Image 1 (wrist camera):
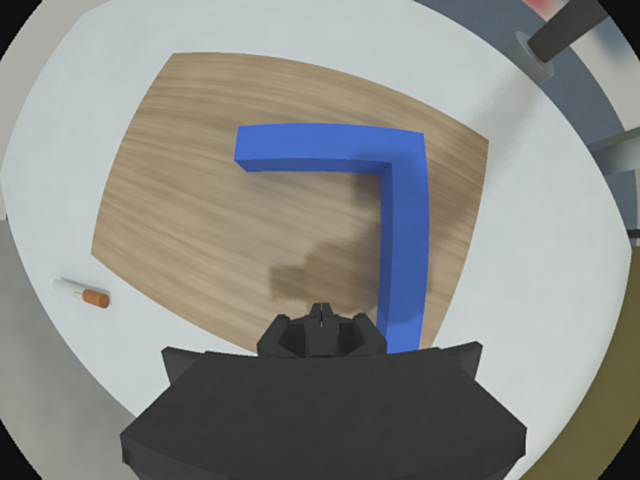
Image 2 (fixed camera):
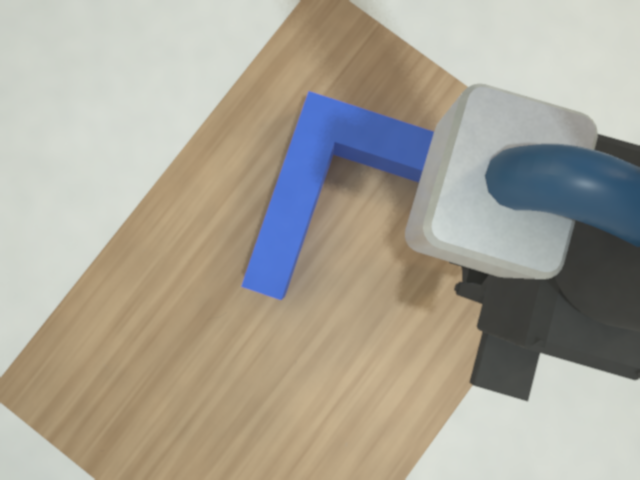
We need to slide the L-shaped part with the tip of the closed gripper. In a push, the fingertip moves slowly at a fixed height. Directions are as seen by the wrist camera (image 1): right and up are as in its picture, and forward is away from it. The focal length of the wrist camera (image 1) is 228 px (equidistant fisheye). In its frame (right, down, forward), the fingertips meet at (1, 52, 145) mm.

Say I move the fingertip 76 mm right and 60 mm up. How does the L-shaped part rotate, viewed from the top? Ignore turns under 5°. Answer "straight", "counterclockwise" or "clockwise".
counterclockwise

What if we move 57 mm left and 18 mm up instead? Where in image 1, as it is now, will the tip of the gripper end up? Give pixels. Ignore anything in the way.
(237, 290)
